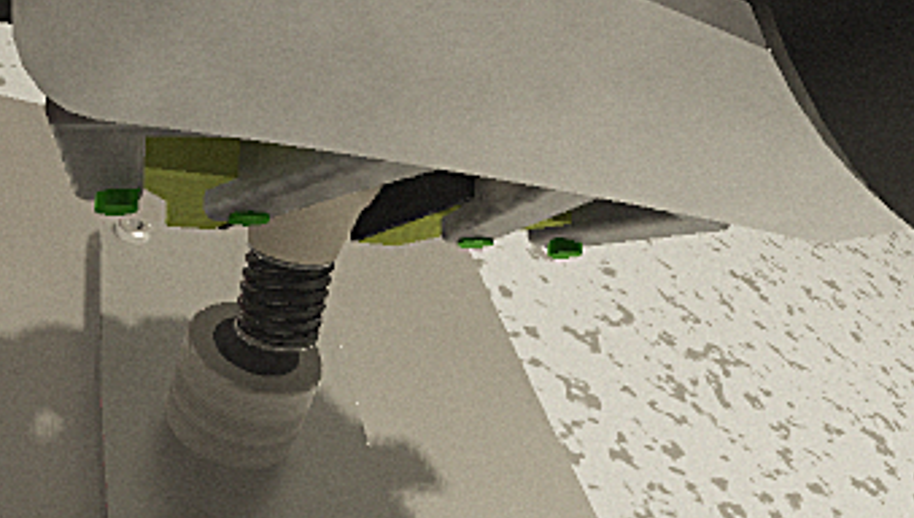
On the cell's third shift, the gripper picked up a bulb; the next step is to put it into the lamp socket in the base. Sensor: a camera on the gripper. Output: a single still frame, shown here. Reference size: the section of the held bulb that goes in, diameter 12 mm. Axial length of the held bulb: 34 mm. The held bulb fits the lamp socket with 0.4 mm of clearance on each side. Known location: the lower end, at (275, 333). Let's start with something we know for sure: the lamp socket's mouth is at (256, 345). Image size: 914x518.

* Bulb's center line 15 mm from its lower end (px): (298, 223)
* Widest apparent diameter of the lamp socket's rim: 91 px
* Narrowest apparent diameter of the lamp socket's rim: 53 px
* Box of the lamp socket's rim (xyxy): [213, 316, 299, 376]
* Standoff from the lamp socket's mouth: 5 mm
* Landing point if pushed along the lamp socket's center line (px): (264, 363)
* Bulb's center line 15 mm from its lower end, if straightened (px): (314, 236)
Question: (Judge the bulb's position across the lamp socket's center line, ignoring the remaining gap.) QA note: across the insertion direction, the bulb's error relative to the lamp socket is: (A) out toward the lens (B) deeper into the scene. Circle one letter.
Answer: A
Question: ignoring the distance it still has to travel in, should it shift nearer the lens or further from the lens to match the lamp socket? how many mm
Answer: further from the lens, 3 mm
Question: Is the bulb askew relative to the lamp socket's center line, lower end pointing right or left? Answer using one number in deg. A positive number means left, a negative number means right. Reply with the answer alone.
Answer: -10
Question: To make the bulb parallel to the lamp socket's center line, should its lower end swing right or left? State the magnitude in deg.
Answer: Left, 10°
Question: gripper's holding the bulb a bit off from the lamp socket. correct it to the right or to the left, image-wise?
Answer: to the left
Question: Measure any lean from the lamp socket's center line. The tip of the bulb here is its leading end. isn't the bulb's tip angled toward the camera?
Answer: yes
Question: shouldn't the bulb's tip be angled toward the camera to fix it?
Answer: no
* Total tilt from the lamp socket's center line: 13°
